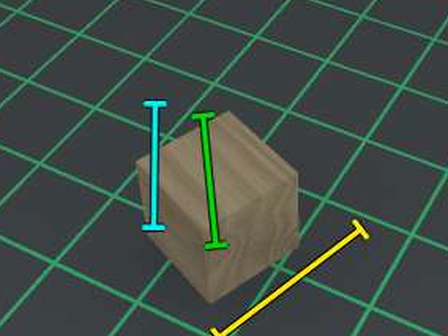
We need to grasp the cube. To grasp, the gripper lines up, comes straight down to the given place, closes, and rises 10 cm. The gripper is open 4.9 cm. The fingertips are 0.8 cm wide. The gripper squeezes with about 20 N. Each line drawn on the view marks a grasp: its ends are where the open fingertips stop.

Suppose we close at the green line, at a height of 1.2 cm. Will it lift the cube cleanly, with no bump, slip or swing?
No.
